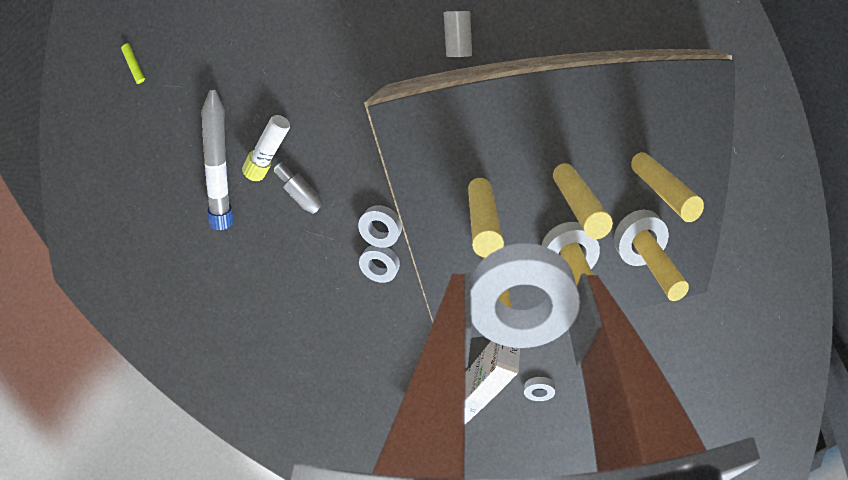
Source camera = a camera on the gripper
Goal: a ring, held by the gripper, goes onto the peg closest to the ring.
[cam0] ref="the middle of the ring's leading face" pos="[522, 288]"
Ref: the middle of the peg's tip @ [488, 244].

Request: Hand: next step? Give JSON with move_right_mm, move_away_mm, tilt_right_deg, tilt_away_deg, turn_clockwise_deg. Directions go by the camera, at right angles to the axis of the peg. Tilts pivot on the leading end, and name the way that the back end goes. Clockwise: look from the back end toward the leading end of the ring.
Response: {"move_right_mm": -8.0, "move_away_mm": 2.7, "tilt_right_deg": 6, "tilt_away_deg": 4, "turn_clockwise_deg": 0}
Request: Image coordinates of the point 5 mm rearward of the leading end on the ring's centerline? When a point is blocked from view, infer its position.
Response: [523, 300]
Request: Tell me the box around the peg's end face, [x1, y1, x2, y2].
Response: [472, 231, 503, 257]
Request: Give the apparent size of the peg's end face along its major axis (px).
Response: 31
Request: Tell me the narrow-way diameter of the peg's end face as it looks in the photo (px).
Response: 26
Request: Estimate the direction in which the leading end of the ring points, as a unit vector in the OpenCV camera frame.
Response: [0.19, -0.50, 0.85]
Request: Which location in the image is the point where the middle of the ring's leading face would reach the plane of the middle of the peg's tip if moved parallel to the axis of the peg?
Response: [509, 233]
